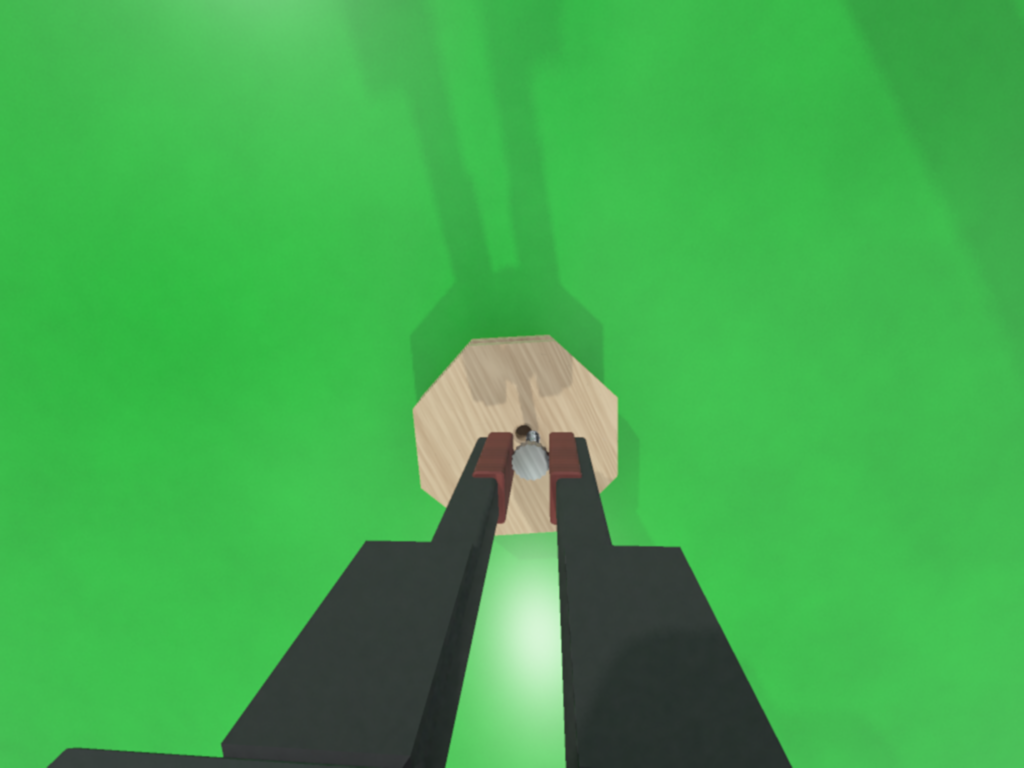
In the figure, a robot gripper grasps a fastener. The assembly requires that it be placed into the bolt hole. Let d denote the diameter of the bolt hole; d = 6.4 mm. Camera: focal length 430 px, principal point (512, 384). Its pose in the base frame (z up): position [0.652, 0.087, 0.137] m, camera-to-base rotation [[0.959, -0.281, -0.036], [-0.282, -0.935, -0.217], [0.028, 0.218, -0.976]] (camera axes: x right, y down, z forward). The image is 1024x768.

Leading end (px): (533, 436)
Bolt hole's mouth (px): (523, 433)
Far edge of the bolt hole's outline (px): (525, 441)
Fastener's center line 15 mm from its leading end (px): (531, 452)
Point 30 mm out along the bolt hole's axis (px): (529, 467)
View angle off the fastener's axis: 20 degrees
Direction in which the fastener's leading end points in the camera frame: [0.08, -0.22, 0.97]
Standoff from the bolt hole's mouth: 1.7 mm
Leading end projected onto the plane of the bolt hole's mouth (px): (532, 435)
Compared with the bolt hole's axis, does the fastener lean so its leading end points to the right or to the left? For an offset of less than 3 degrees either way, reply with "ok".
Right
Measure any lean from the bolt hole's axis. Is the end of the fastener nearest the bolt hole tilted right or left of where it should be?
right
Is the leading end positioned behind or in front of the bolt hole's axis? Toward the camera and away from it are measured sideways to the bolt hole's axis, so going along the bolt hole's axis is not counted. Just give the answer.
Behind
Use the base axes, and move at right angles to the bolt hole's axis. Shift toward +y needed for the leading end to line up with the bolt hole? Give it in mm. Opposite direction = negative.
1.5
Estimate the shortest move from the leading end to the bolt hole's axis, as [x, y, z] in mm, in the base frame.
[-2.9, 1.5, 0.0]
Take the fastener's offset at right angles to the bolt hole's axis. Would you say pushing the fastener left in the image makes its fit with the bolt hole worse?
No
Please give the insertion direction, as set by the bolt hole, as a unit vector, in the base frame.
[0.00, 0.00, -1.00]
